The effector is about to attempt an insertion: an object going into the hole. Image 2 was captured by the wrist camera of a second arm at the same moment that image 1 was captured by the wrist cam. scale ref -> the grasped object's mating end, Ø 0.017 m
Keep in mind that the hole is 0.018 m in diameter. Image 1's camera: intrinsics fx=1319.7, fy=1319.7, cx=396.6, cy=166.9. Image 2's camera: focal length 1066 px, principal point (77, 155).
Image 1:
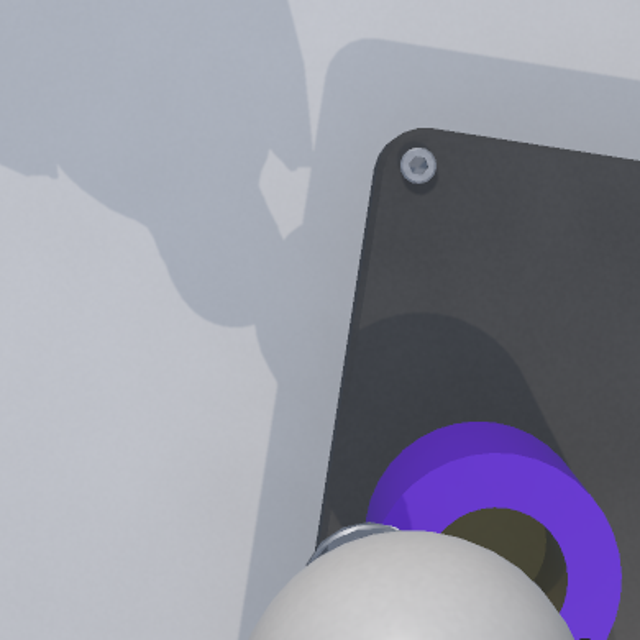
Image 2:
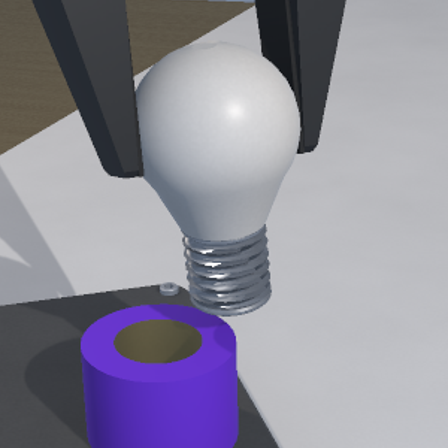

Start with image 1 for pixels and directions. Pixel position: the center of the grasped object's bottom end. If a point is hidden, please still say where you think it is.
(368, 591)
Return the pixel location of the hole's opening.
(495, 580)
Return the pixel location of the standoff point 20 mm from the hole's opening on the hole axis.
(517, 637)
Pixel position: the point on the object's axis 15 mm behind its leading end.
(383, 635)
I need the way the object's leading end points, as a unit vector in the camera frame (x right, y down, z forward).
[-0.13, 0.01, 0.99]
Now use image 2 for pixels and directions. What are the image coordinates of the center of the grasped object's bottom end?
(230, 296)
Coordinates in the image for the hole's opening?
(157, 340)
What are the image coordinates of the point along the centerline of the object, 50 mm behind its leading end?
(206, 61)
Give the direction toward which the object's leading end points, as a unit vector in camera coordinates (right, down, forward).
[0.14, 0.92, 0.36]
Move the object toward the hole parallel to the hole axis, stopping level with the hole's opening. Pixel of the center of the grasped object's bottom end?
(231, 326)
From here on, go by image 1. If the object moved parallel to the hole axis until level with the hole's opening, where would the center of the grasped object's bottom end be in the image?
(367, 574)
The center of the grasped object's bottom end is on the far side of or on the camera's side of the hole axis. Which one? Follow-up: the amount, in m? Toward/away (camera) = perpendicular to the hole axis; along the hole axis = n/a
Camera's side, 0.005 m
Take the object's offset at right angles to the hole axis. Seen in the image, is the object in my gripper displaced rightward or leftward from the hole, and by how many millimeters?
Leftward, 15 mm
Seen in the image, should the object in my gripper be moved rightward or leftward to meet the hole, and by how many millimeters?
Rightward, 15 mm
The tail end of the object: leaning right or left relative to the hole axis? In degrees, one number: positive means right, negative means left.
+5
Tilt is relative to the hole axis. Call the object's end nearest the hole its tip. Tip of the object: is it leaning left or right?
Left.
